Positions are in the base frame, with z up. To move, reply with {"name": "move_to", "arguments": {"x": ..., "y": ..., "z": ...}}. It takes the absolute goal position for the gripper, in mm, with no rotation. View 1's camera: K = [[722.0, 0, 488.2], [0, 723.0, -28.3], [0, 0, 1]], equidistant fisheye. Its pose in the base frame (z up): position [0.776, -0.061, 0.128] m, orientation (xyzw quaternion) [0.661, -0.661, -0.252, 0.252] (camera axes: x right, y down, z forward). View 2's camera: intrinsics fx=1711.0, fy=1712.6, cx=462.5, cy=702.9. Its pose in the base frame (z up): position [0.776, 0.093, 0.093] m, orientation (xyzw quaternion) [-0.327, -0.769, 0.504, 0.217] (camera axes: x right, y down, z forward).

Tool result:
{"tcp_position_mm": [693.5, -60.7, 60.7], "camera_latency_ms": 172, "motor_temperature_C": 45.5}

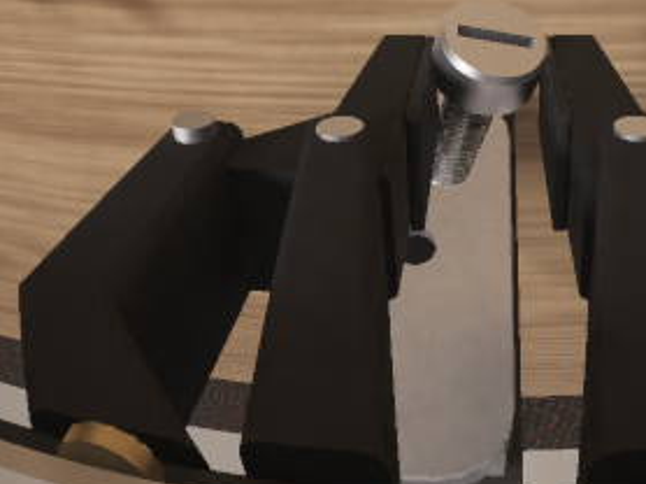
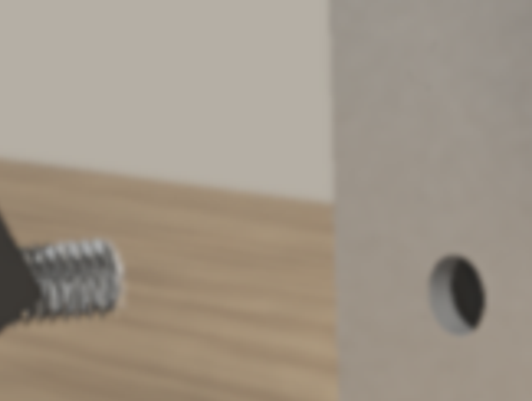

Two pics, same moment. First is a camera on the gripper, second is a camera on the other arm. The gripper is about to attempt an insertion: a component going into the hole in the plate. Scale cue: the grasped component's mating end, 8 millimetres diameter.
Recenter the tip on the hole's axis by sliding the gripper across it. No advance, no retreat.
{"name": "move_to", "arguments": {"x": 693.5, "y": -52.0, "z": 55.0}}

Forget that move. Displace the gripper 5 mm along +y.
{"name": "move_to", "arguments": {"x": 693.5, "y": -55.7, "z": 60.7}}

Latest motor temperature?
45.5 C
